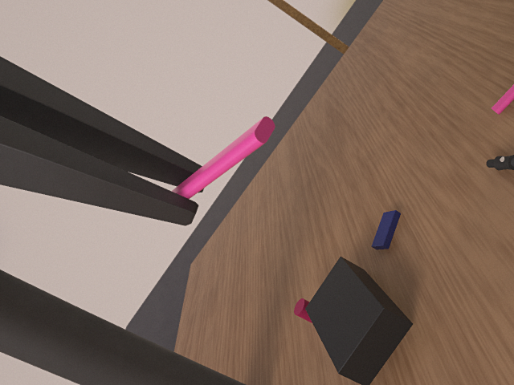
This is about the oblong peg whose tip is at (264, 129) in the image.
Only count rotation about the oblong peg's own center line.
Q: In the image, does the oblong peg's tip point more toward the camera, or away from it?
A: Toward
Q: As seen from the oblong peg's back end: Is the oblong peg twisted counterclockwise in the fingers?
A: Yes
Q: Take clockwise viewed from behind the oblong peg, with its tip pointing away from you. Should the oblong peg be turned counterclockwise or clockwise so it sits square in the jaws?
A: Clockwise
